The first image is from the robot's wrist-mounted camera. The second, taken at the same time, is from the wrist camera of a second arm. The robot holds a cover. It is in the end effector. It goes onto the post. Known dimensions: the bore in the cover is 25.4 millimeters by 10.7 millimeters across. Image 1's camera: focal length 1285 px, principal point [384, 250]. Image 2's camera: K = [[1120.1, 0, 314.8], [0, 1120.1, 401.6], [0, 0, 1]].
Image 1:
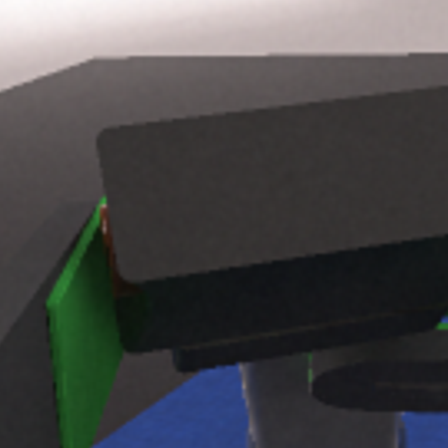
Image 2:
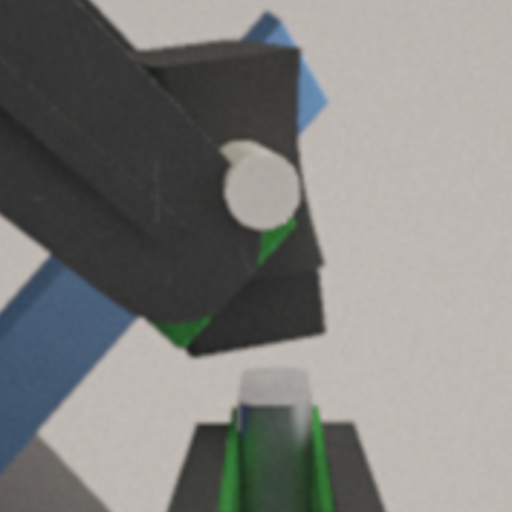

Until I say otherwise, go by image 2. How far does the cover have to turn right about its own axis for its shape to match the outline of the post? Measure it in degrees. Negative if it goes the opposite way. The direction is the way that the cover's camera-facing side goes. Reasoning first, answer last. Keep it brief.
Across its leading end, its midline runs from [171, 325] to [298, 302]
Matched to the post, that would run from [170, 321] to [299, 306]
So it's rolled about 12° right
=> -12

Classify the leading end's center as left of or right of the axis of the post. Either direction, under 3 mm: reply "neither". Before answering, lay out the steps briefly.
Leading end at [235, 314], post at [275, 384]
Gap along the axis ≈ 8.5 mm
Pushed straight on, it lands at [236, 380]
Its miss has a component of 38.5 px left
Scale that way ≈ 7.96 px/mm
Offset = 38.5 / 7.96 = 4.8 mm
=> left

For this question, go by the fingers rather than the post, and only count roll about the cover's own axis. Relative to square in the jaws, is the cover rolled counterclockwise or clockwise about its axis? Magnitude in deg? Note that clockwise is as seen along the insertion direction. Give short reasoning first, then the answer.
Across its leading end, its midline runs from [171, 325] to [298, 302]
Square in the fingers, that would run from [170, 321] to [299, 306]
So it's rolled about 11° counterclockwise
=> counterclockwise, 11°

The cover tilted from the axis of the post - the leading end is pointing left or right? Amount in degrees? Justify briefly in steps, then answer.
Leading end at [235, 314]
30 mm back along its center line: [200, 66]
If it were straight, that would be at [231, 64]
The difference has a component of 30.0 px left
At about 8.51 px/mm, that's 30.0 / 8.51 = 3.5 mm
Its back end leans asin(3.5 / 30) = 7° that way, so its leading end points right
=> right, 7°

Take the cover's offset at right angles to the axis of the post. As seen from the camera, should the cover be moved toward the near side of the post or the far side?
near

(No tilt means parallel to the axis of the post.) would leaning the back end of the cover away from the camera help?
yes

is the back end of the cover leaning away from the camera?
no
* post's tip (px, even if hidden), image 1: [321, 280]
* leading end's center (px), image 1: [296, 286]
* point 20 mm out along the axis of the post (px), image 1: [318, 200]
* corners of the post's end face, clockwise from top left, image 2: [242, 367], [307, 367], [313, 404], [236, 404]
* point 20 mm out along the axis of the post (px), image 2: [273, 222]
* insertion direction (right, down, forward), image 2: [0.00, 0.98, 0.21]
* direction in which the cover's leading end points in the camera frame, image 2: [0.11, 0.93, 0.35]
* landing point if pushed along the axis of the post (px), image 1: [299, 316]
